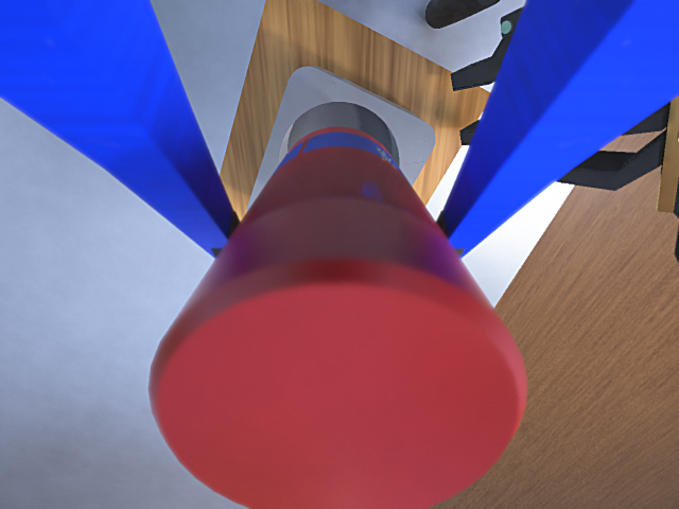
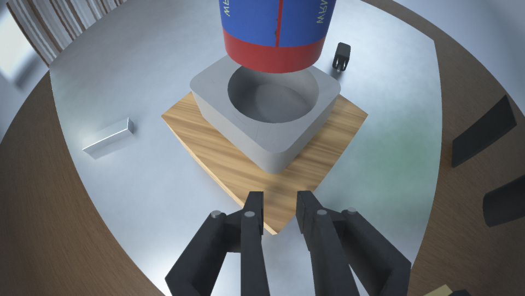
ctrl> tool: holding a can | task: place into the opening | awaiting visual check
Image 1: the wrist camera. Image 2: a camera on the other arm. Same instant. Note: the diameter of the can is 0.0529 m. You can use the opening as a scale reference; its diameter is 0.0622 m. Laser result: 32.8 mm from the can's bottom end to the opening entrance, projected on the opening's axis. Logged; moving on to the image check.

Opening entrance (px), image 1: (339, 167)
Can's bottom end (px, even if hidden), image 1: (338, 190)
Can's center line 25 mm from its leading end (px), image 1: (338, 210)
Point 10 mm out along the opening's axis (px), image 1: (338, 172)
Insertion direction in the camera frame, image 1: [0.01, -0.50, 0.87]
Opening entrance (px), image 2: (273, 84)
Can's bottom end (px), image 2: (273, 44)
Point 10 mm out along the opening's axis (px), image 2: (274, 74)
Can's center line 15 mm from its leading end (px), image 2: (275, 21)
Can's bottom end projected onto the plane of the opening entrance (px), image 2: (271, 84)
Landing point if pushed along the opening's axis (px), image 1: (339, 169)
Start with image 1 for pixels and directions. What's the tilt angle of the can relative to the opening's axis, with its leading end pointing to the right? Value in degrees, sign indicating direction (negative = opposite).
-0.8
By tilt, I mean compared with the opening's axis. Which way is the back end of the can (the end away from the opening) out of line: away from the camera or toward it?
Toward it
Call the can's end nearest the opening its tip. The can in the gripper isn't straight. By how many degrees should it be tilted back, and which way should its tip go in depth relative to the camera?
2.1°, tip toward the camera
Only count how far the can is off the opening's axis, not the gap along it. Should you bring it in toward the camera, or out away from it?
In toward the camera
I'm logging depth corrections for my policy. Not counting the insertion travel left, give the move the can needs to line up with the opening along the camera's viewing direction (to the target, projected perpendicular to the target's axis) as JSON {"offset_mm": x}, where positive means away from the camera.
{"offset_mm": -1.2}
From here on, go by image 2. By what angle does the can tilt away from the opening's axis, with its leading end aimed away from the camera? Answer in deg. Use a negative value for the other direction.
1.4
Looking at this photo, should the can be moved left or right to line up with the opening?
It should be moved right.
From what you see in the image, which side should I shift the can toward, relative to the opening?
The right
